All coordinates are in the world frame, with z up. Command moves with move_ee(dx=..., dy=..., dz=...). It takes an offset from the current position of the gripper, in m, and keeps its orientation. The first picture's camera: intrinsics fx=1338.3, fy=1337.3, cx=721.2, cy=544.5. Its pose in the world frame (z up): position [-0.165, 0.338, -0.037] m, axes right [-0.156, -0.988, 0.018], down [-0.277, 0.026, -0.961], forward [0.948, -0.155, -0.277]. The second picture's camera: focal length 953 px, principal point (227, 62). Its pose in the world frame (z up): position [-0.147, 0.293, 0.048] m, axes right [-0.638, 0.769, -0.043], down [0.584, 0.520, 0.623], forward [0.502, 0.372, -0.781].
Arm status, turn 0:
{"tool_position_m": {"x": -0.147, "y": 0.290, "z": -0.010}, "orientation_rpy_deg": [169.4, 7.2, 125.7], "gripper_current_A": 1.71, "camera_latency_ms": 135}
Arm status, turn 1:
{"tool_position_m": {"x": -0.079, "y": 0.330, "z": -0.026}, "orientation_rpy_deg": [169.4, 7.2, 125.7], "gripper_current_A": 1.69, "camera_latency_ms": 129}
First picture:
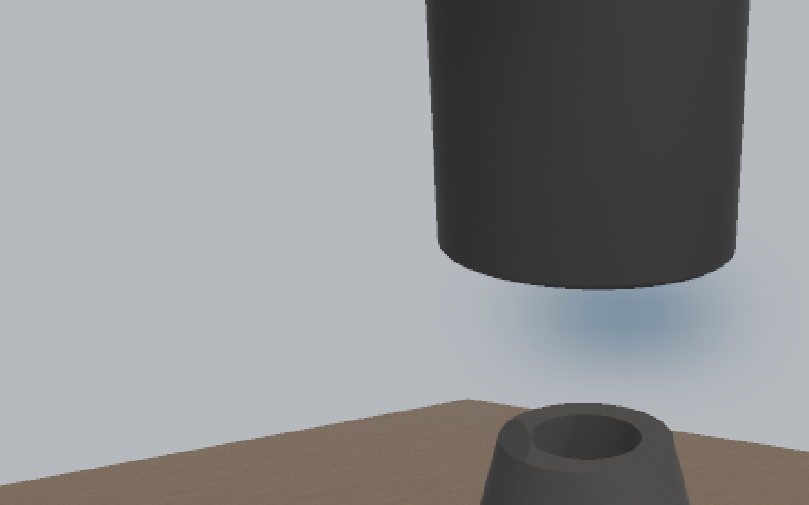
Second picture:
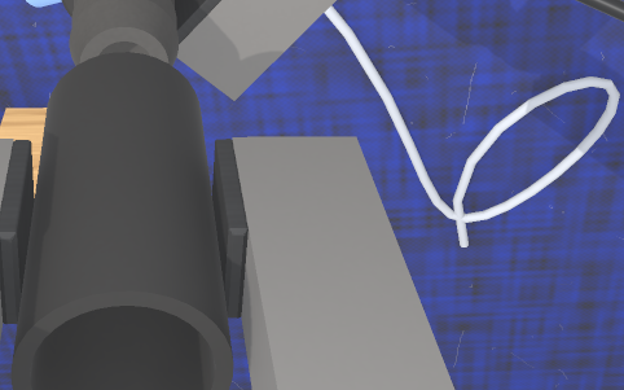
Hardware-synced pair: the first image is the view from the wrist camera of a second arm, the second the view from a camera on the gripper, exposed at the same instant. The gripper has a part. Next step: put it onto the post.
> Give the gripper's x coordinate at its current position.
-0.079
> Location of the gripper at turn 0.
{"x": -0.147, "y": 0.290, "z": -0.010}
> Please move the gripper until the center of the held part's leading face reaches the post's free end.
move_ee(dx=0.003, dy=0.000, dz=-0.014)
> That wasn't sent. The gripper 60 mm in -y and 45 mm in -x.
move_ee(dx=-0.045, dy=-0.060, dz=0.000)
